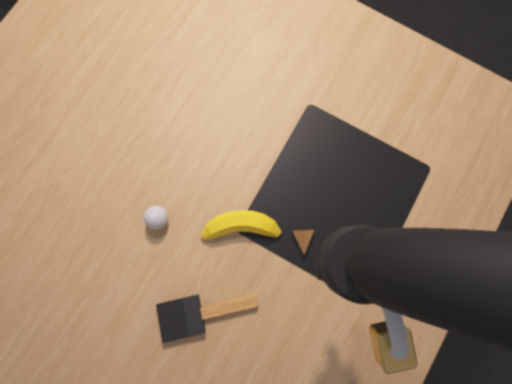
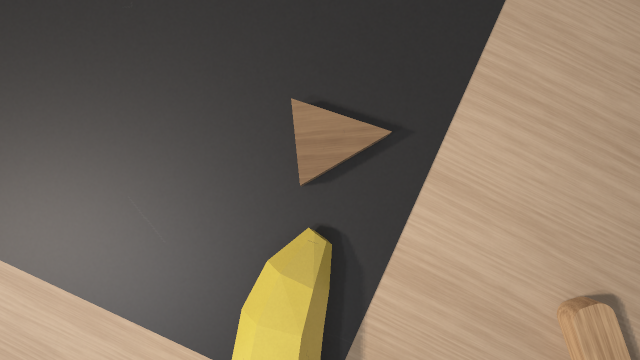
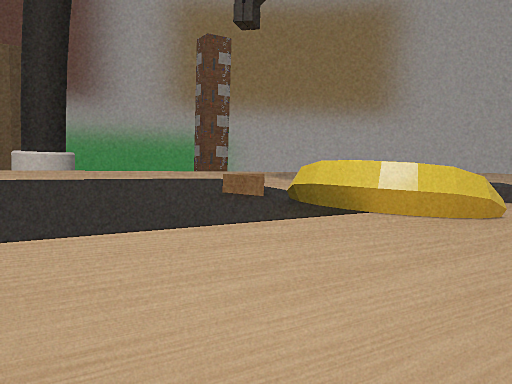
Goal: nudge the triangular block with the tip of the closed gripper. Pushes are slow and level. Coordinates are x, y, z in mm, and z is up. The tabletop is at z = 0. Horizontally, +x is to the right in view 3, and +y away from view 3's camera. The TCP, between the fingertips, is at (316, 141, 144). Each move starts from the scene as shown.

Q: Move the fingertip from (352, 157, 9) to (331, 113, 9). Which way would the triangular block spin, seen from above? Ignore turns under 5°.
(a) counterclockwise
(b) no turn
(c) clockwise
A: b

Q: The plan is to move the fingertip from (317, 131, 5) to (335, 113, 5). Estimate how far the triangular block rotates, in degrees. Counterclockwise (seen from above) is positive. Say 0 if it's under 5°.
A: -50

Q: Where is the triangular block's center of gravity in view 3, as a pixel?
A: (250, 183)

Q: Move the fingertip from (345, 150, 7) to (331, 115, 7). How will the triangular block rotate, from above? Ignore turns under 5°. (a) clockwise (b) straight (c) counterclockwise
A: b

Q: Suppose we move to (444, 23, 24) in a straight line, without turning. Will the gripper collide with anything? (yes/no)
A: yes

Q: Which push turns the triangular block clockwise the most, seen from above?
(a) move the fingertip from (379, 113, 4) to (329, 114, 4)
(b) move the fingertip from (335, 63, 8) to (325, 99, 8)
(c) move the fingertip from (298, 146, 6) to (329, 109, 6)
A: (c)

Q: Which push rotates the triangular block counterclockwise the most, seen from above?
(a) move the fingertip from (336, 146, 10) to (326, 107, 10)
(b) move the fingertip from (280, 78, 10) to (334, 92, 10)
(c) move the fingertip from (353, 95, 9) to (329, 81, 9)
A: (b)
